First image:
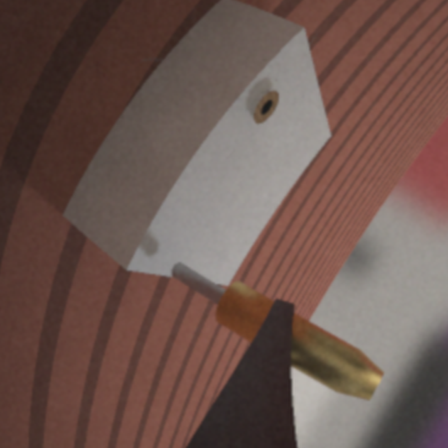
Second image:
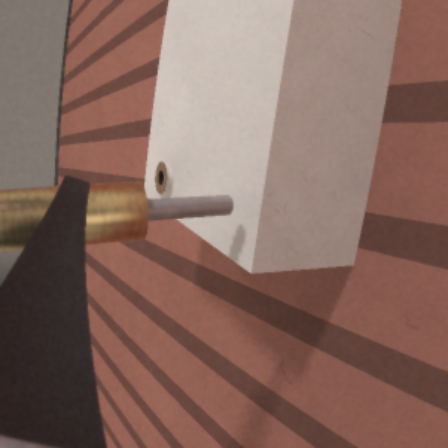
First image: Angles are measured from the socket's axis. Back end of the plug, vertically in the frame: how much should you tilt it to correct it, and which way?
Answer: 4.4°, down

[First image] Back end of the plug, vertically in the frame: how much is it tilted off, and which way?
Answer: 4.4°, up

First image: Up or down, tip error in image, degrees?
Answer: Down 4.4°

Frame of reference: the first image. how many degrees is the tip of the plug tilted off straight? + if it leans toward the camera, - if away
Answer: -4.5°

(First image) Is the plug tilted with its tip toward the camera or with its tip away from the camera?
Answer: It's tilted 4.5° with its tip away from the camera.

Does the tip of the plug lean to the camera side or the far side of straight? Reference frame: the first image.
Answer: It leans to the far side, by 4.5°.

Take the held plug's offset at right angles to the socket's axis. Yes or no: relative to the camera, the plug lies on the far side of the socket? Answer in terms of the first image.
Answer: Yes

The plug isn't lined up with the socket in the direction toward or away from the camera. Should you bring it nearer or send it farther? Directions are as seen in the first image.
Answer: Nearer

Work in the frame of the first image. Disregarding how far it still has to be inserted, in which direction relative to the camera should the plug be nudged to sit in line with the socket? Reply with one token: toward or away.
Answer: toward

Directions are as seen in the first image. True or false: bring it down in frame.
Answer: False
